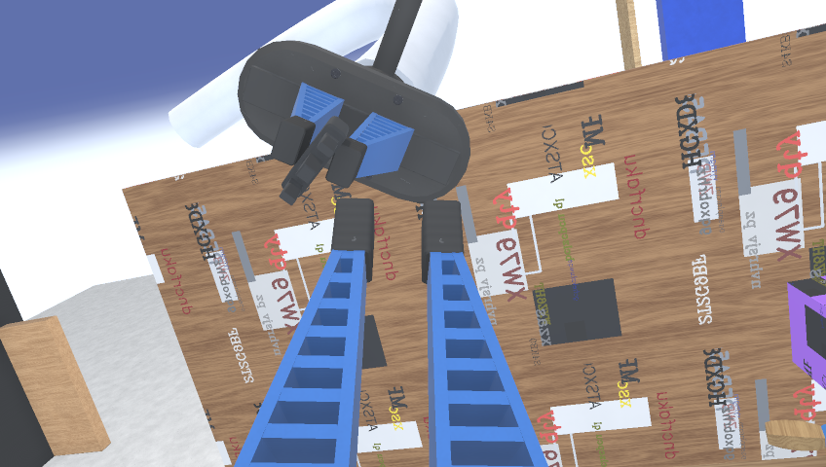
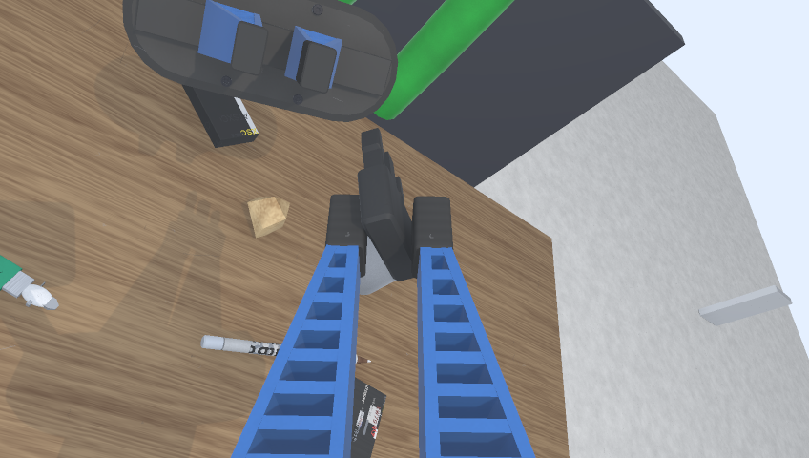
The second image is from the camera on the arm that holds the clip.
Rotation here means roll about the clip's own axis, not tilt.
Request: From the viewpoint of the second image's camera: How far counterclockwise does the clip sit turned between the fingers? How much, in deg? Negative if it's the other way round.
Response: 17
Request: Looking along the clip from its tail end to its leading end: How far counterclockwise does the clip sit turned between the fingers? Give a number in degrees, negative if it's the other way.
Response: 17
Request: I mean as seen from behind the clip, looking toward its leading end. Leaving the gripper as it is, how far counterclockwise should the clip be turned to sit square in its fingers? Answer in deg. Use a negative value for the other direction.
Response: -17
